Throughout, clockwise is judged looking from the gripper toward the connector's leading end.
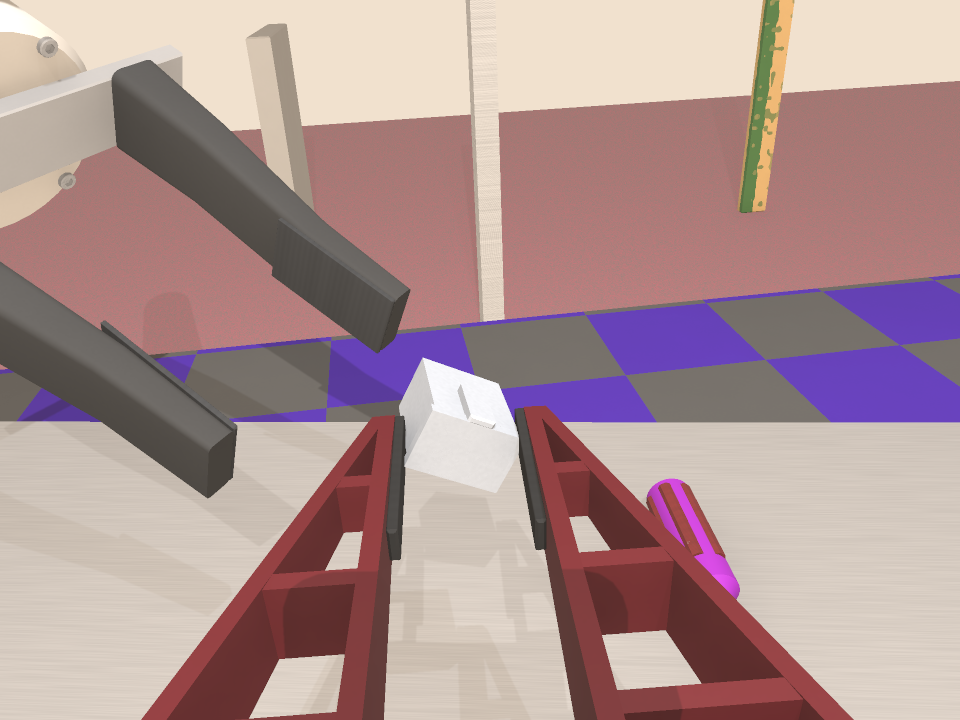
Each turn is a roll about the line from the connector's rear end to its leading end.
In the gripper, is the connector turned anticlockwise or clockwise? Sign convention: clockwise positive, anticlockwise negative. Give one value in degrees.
28.5
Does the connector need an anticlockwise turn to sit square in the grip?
yes
